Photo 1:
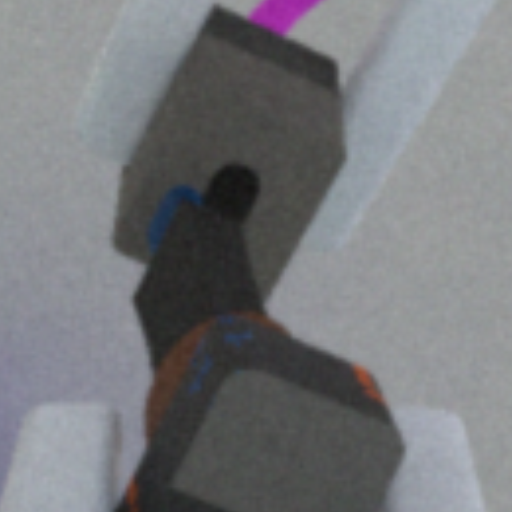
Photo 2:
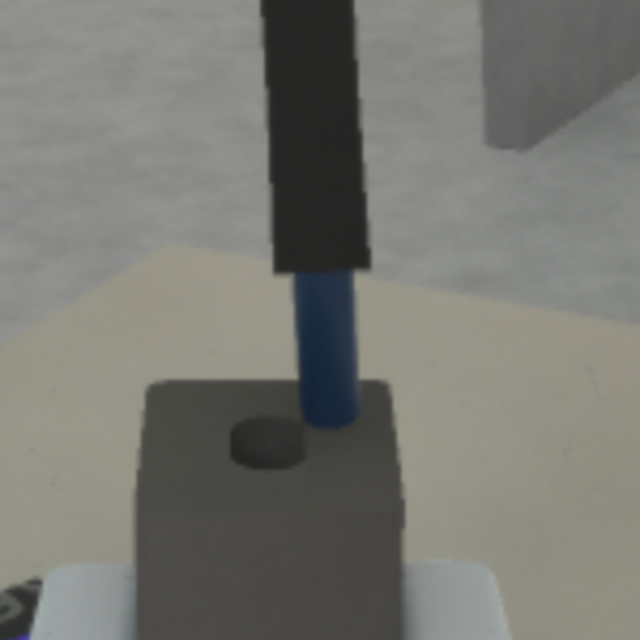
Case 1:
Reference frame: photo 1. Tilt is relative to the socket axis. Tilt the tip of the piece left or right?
Right
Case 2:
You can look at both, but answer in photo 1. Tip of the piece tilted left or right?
Left
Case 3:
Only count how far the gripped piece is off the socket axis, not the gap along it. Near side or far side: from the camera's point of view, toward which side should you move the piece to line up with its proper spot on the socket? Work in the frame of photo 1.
Near side
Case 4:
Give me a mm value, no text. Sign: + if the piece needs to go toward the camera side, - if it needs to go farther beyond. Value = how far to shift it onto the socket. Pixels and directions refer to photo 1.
1.6
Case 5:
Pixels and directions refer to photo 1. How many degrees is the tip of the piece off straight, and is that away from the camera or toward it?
7°, away from the camera
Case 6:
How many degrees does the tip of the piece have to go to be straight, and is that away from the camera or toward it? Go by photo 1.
7°, toward the camera
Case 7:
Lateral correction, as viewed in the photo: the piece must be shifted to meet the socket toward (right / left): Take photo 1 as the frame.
Right
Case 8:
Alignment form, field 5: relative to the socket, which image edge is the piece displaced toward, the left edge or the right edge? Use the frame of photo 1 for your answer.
Left edge
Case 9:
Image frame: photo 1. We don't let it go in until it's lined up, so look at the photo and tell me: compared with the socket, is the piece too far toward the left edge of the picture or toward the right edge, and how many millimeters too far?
Toward the left edge, 5.0 mm
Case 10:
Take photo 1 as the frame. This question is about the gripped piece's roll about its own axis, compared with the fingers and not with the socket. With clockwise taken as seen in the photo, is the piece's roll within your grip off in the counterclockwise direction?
No
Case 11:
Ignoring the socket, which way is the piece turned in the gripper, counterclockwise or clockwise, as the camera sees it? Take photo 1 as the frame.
It's turned clockwise in the gripper.
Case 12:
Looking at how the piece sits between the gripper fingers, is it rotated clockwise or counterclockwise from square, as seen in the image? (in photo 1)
Clockwise
